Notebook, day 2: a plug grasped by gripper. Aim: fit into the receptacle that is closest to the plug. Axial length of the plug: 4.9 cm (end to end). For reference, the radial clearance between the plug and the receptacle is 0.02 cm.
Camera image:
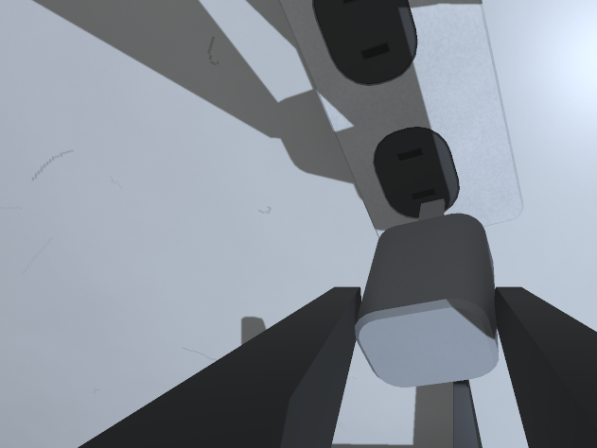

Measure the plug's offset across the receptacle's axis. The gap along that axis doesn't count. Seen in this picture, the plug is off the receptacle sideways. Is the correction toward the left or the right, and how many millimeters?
Toward the left, 7.3 mm
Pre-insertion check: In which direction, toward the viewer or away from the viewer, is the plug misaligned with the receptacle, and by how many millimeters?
Away from the viewer, 8.4 mm
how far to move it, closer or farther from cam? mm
closer, 8.4 mm
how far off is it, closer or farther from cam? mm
farther, 8.4 mm
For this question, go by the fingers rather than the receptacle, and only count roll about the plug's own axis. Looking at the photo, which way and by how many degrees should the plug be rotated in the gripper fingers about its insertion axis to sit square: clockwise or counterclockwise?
clockwise, 17°
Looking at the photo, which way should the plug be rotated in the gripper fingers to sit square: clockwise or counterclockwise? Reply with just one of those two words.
clockwise
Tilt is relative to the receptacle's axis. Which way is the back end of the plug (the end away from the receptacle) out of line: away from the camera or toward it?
Away from the camera
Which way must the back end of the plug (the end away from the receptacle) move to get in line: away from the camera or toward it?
Toward it
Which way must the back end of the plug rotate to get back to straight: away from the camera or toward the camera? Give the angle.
Toward the camera, 2°
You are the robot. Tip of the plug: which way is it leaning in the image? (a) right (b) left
a
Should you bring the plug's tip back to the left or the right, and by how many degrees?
The left, 2°
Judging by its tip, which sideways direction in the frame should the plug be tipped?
Left
